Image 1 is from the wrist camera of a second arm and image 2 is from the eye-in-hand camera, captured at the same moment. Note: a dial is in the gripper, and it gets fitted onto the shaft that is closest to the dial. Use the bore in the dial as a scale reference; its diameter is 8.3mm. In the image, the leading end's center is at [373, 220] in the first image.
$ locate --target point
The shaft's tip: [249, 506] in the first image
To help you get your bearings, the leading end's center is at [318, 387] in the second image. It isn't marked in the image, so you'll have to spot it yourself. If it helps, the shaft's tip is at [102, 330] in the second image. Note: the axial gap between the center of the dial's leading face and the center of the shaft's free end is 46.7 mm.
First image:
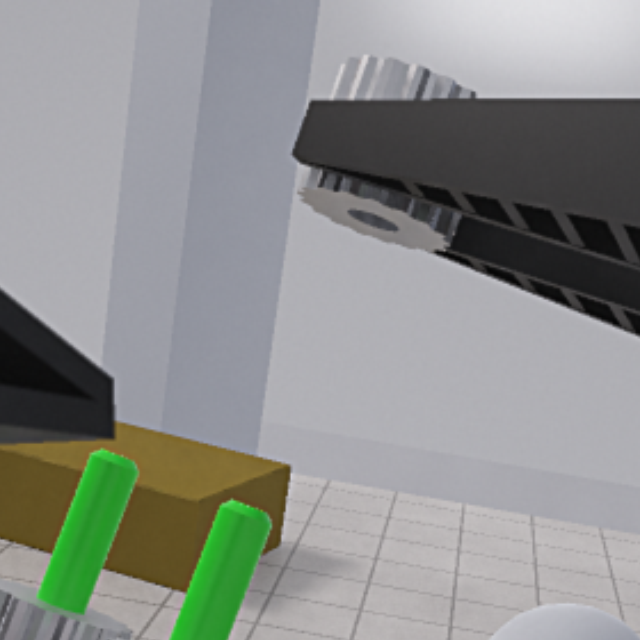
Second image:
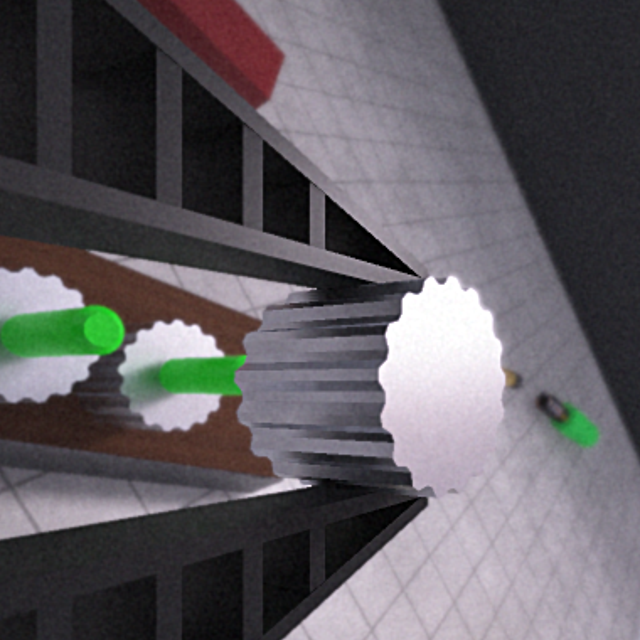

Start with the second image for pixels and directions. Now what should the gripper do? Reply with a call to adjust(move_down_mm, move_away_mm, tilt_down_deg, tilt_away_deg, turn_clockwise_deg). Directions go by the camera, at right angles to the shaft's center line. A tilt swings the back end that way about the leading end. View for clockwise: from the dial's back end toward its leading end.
adjust(-9.1, -1.5, 0, -2, 0)
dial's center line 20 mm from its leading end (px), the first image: [417, 94]
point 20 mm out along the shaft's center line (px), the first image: [299, 377]
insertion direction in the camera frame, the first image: [-0.36, 0.93, 0.01]
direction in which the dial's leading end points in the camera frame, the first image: [-0.33, 0.94, 0.01]
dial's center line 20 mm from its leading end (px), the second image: [450, 387]
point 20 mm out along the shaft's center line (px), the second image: [176, 324]
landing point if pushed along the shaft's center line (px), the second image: [116, 386]
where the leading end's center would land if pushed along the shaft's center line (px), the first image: [261, 510]
